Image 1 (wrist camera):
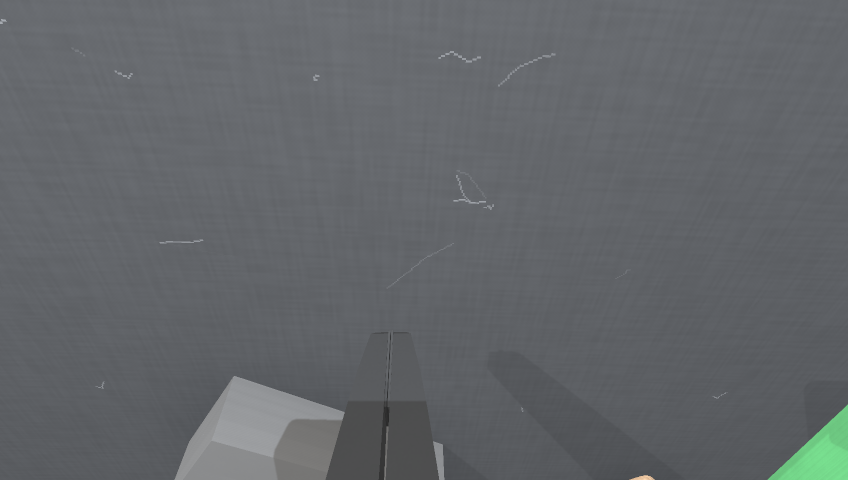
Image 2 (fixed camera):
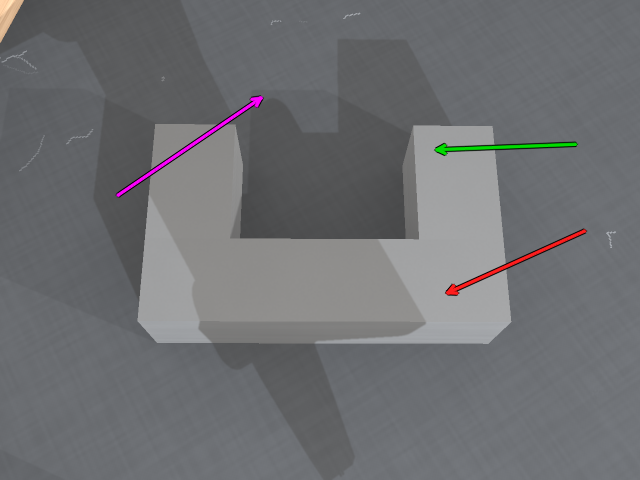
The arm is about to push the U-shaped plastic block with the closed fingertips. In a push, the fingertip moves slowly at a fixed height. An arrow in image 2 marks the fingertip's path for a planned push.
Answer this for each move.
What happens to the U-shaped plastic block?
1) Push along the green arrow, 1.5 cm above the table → It slides, and turns counterclockwise by about 10° (seen from above).
